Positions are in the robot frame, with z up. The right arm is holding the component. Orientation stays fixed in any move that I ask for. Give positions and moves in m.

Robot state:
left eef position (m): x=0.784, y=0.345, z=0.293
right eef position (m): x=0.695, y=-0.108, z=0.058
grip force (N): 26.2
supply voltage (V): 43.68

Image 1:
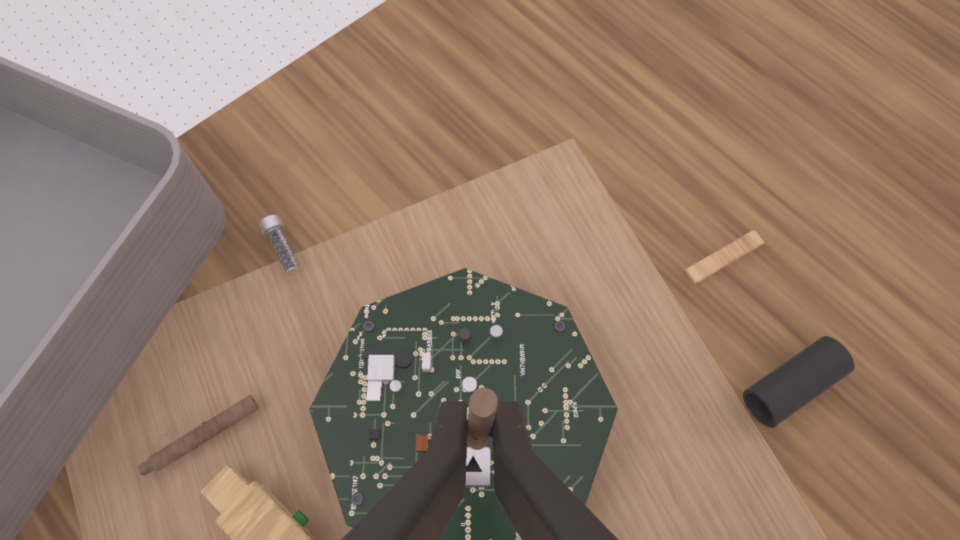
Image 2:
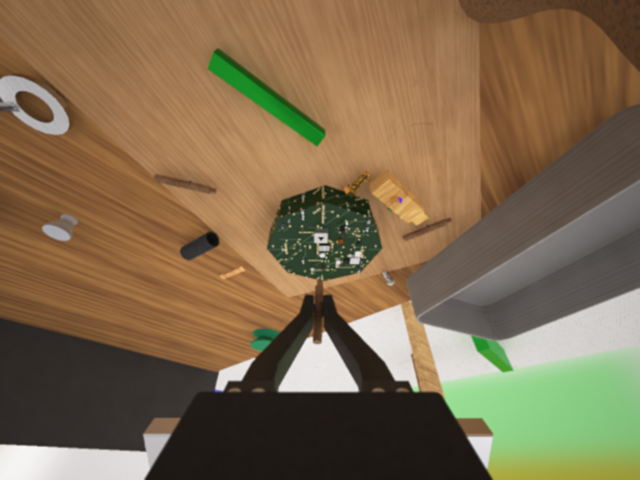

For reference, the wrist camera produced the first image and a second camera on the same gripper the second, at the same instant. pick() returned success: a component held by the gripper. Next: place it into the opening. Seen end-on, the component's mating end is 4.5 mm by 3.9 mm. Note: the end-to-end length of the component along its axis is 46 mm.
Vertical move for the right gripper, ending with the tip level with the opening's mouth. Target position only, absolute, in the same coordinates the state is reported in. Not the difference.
x=0.695, y=-0.108, z=0.015
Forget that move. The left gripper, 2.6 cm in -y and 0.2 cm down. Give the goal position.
x=0.784, y=0.319, z=0.291
